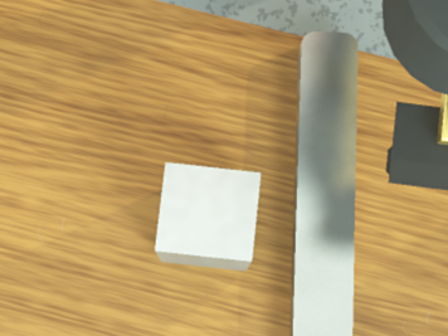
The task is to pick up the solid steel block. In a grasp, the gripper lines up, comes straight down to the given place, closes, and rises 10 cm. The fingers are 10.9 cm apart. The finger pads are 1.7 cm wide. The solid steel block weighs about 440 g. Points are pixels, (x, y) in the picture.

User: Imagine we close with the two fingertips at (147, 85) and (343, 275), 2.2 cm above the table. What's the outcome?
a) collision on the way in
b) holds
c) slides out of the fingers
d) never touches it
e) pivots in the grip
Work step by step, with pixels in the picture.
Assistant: Way in: clear.
The fingers overlap it by 2.8 cm from their tips.
They meet a corner or a slope.
That's too steep for friction to hold.
Answer: c
